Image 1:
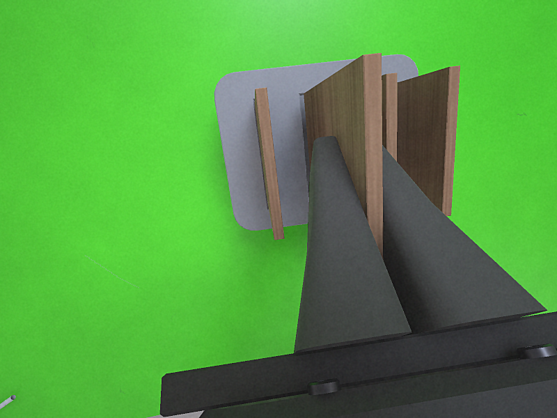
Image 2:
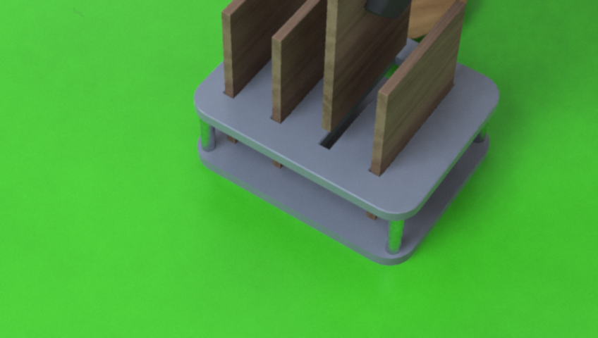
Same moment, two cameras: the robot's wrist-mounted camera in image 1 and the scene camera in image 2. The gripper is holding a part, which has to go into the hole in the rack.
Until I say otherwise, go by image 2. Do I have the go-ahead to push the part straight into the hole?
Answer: Yes. It's lined up and straight, so slide it straight in.

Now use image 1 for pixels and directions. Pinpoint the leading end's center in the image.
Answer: (312,153)

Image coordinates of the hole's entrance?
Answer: (309,151)

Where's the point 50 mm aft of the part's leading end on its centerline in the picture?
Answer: (352,172)

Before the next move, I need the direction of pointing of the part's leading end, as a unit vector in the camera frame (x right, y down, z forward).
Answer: [-0.08, -0.28, 0.96]

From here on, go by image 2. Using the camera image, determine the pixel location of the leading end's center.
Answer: (365,85)

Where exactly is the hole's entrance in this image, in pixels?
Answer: (363,100)

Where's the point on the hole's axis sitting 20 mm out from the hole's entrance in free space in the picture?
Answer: (366,59)

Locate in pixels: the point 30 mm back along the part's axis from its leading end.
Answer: (370,20)

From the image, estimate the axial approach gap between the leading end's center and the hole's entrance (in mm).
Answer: 7.4 mm

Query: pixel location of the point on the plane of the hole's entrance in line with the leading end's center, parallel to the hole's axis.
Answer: (363,100)

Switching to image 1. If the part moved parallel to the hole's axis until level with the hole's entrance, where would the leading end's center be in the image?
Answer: (309,151)
